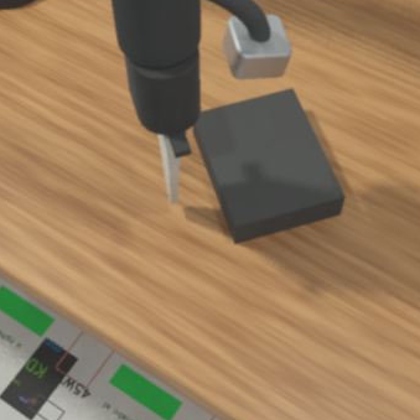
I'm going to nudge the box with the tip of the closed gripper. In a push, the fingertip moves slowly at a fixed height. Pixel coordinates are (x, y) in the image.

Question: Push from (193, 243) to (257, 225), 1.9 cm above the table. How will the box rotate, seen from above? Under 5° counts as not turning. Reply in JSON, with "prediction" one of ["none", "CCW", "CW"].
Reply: {"prediction": "CCW"}
